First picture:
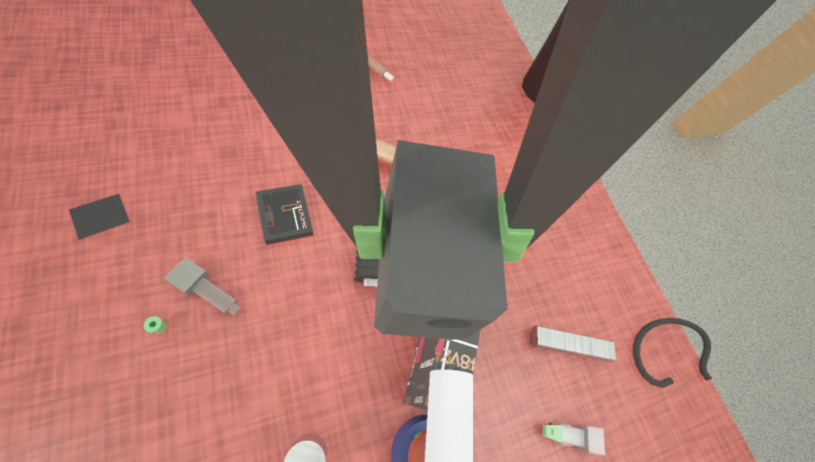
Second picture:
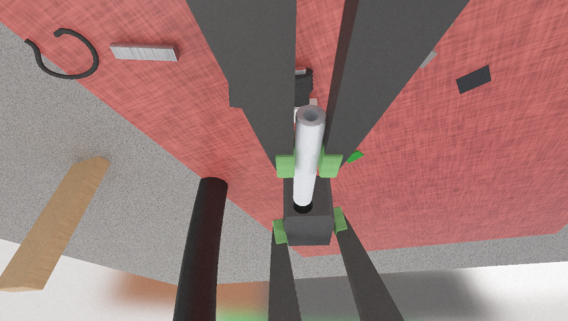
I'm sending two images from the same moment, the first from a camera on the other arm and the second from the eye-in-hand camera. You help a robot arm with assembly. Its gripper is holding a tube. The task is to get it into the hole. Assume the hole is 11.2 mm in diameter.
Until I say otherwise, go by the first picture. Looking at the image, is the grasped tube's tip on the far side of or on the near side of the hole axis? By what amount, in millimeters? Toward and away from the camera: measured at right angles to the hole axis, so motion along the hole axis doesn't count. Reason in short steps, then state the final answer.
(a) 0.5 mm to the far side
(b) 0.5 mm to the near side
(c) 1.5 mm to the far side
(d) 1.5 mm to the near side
The first picture: leading end at (451, 374), hole at (449, 325)
The second picture: leading end at (302, 197), hole at (302, 203)
Let g be the gap along the axis, d the offset away from the first picture's camera, and s the offset to the right in the first picture
s ≈ 0.4 mm
In the first picture it looks 10.6 mm out along the axis: 0.97 g + 0.23 d = 10.6
In the second picture it looks 3.3 mm out along the axis: 0.42 g + 0.87 d - 0.25 s = 3.3
Solving: g = 11.3 mm, d = -1.5 mm
=> d
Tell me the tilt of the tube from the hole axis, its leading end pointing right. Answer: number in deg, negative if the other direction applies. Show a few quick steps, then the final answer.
Leading end at (451, 374)
10 mm back along its center line: (449, 424)
If it were straight, that would be at (452, 424)
The difference has a component of 2.2 px left
At about 4.78 px/mm, that's 2.2 / 4.78 = 0.5 mm
Its tail end leans asin(0.5 / 10) = 3° that way, so its leading end points right
=> 3
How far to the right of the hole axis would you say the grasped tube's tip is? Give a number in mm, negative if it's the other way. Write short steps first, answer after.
Leading end at (451, 374), hole at (449, 325)
Gap along the axis ≈ 11.3 mm
Pushed straight in, it lands at (450, 323)
Its miss has a component of 1.6 px right
Scale that way ≈ 4.18 px/mm
Offset = 1.6 / 4.18 = 0.4 mm
=> 0.4
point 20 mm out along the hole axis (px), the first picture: (450, 417)
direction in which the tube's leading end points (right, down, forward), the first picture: [0.10, -0.86, 0.50]
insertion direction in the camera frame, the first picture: [0.04, -0.89, 0.46]
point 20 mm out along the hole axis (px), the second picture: (301, 186)
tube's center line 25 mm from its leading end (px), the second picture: (305, 173)
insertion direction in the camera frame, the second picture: [0.08, 0.57, 0.82]
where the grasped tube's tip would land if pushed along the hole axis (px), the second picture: (302, 206)
